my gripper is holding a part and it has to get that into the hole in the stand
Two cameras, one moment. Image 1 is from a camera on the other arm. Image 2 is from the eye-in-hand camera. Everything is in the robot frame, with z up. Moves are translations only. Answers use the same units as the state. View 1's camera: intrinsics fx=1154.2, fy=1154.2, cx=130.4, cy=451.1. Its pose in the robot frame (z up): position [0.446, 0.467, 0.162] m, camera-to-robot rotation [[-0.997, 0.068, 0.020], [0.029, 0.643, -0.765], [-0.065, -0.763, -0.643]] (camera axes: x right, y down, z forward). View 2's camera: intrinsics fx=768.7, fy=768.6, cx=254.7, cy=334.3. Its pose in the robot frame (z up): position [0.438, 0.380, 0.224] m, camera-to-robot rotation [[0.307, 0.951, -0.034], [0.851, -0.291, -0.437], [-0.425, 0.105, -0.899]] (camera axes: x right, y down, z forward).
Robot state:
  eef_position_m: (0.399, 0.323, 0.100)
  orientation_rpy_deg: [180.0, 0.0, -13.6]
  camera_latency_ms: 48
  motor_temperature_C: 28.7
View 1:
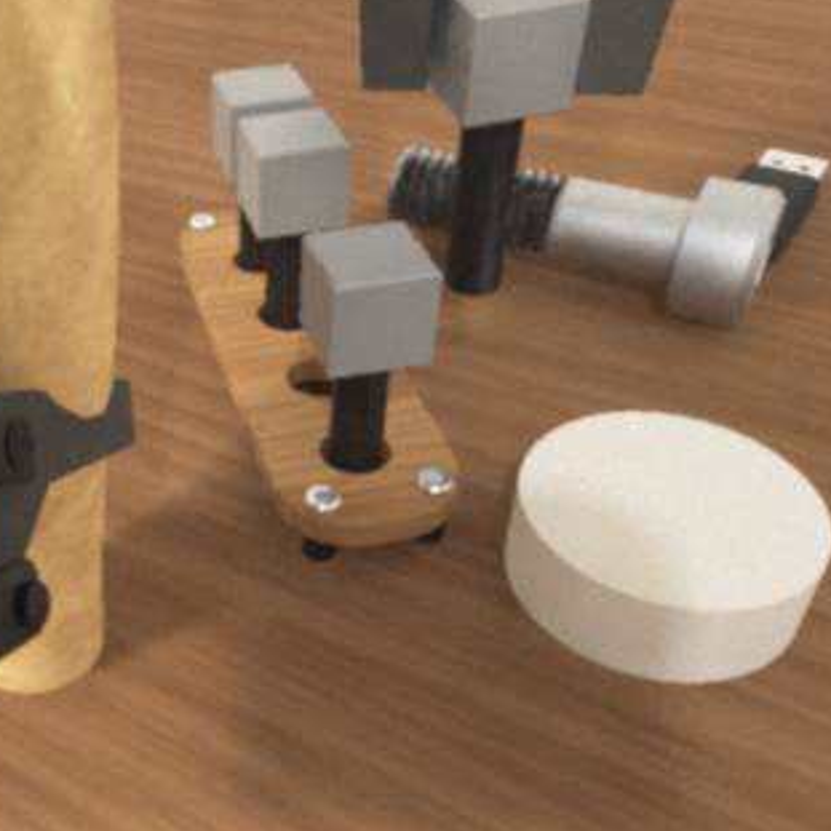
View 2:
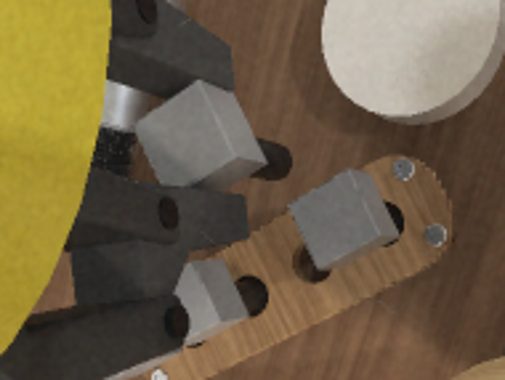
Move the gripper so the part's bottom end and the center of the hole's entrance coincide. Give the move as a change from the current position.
(0.021, -0.006, -0.021)
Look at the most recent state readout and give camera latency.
48 ms
